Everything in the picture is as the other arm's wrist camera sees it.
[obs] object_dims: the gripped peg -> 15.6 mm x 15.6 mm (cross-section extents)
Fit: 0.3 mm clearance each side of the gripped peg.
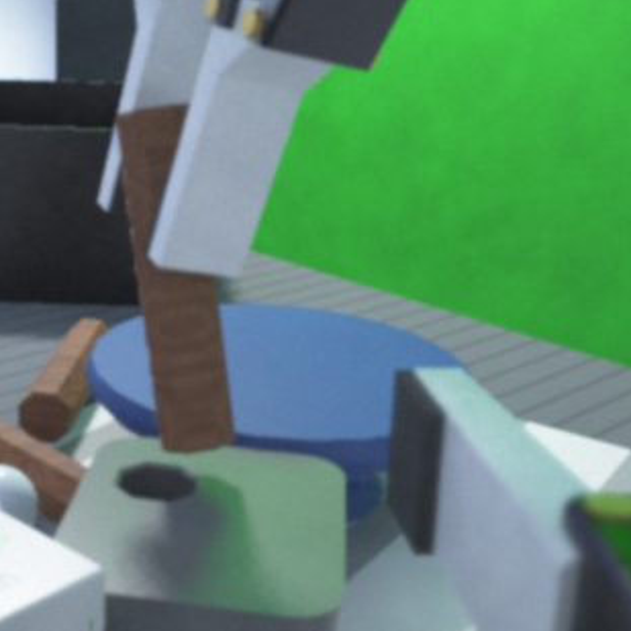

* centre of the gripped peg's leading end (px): (197, 444)
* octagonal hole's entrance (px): (156, 481)
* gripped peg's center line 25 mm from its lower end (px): (182, 327)
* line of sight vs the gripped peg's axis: 76°
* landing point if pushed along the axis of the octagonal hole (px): (195, 477)

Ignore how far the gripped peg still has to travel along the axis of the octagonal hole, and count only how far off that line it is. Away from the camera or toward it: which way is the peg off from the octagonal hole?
away

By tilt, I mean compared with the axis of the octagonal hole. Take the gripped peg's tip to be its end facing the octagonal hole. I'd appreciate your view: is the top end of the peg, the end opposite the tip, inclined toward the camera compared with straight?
No

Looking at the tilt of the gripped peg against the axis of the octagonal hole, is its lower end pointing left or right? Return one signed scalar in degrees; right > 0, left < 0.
11
